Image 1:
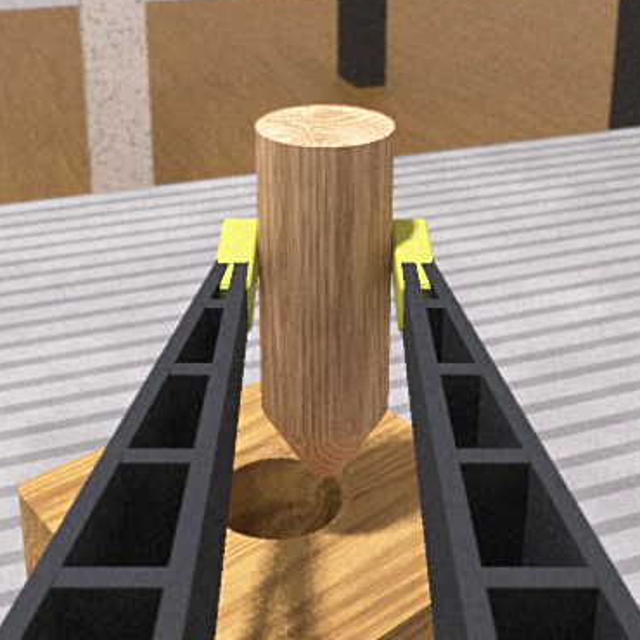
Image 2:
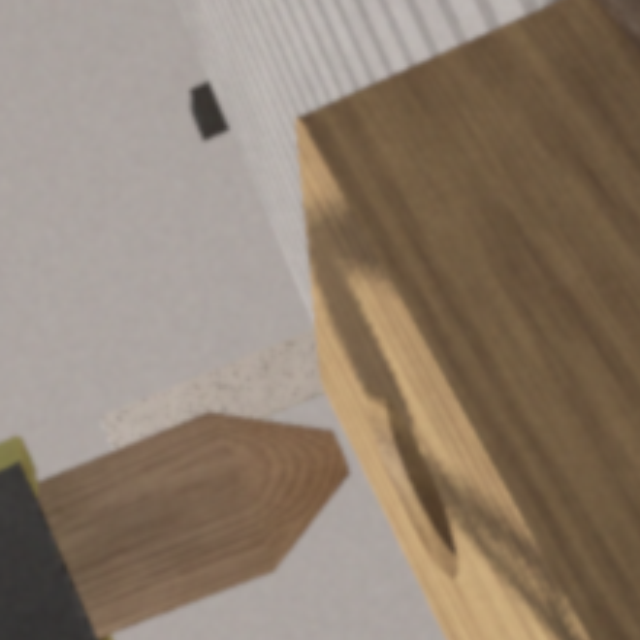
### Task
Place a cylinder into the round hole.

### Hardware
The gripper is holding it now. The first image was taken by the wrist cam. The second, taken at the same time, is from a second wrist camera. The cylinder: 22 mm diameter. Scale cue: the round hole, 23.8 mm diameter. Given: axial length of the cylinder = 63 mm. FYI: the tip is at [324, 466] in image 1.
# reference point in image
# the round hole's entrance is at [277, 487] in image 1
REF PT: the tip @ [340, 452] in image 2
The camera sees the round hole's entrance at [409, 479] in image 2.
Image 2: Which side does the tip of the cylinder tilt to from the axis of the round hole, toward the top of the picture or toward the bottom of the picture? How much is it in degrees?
0°
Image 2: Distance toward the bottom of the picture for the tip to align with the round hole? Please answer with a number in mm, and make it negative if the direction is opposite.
6.5
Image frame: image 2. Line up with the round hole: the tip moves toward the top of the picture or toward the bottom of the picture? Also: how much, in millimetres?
6.5 mm down
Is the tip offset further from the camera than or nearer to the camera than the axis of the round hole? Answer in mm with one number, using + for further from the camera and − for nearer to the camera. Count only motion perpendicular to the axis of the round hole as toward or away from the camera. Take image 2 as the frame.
-7.2
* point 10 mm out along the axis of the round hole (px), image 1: [276, 440]
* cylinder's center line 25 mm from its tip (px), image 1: [324, 339]
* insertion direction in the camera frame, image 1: [0.00, 0.96, 0.29]
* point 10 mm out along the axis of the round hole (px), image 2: [336, 508]
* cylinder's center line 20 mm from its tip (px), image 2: [191, 510]
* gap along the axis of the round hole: 7.7 mm
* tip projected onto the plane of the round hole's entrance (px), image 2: [399, 428]
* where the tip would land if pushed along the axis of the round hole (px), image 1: [324, 504]
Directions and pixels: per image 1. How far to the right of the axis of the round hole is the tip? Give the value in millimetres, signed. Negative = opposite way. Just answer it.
8.5
